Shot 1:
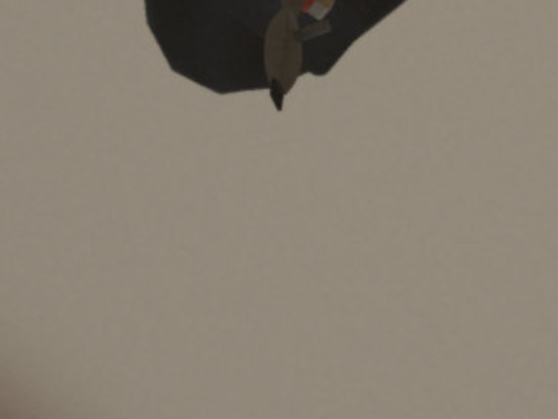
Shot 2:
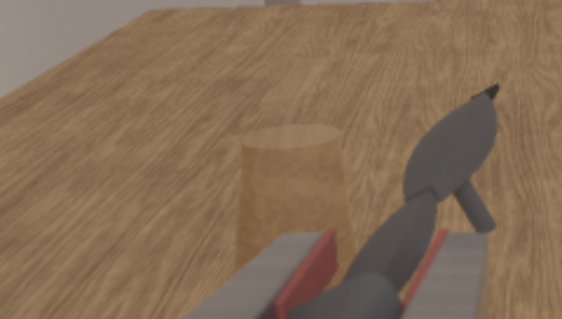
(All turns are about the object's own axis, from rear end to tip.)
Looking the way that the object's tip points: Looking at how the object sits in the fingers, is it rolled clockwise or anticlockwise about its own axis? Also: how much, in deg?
Anticlockwise, 28 degrees
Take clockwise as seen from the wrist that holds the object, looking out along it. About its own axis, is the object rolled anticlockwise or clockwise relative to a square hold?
Anticlockwise
